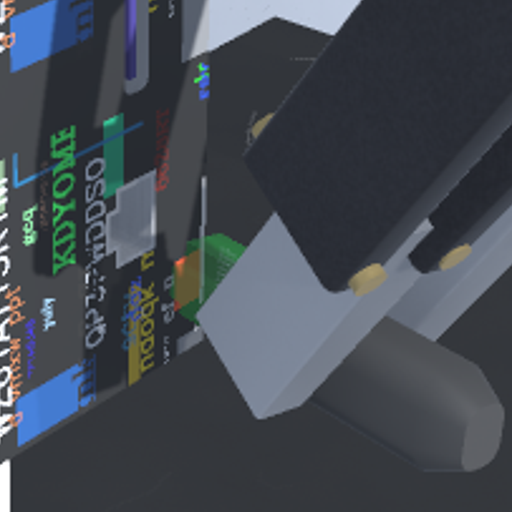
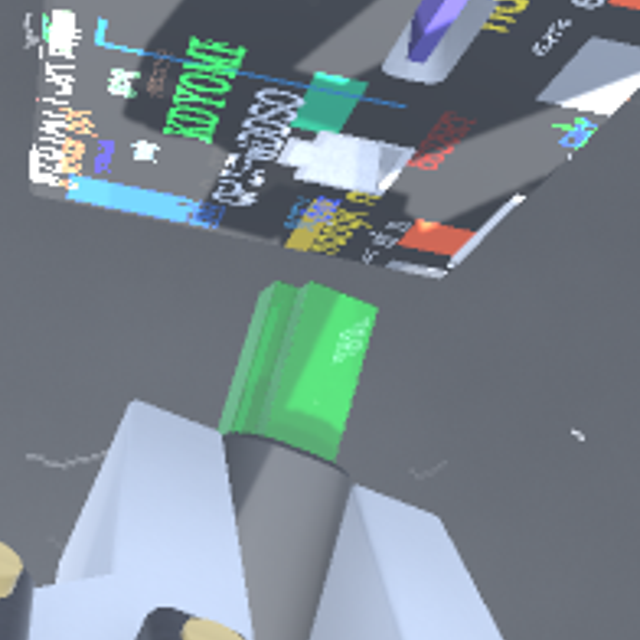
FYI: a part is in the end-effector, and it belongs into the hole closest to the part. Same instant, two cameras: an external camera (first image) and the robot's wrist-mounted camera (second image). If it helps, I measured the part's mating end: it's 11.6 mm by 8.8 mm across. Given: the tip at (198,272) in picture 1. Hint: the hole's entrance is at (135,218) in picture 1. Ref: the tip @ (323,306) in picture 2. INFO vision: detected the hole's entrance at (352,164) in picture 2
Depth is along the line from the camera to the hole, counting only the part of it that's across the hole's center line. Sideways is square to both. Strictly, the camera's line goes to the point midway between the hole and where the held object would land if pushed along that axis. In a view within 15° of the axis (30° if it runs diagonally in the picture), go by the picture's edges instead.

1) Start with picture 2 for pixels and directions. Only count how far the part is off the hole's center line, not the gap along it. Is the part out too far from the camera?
Yes

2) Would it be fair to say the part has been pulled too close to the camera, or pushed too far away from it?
pushed
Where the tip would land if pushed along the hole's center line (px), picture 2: (342,177)
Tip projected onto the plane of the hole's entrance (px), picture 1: (135,242)

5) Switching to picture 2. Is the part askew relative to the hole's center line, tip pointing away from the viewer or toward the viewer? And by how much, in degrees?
Away, 3°

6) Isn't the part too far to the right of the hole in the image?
No

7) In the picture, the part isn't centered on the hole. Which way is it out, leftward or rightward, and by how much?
Leftward, 0.7 mm
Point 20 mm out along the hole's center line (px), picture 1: (237,266)
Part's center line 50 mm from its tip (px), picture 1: (447,416)

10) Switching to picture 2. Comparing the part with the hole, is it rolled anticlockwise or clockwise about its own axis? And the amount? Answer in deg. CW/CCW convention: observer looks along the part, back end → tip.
Clockwise, 8°
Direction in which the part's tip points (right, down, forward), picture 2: [0.32, -0.88, 0.36]
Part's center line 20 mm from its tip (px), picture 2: (261,513)
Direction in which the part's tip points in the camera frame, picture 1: [-0.65, -0.27, 0.71]
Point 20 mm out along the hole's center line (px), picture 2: (320,373)

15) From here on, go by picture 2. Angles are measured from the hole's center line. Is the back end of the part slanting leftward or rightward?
It slants leftward.

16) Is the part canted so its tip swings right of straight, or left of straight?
Right

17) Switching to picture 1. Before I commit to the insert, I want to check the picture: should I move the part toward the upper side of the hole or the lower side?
Move it toward the upper side in the picture.

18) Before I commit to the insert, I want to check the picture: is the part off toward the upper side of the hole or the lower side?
It's off toward the lower side in the picture.
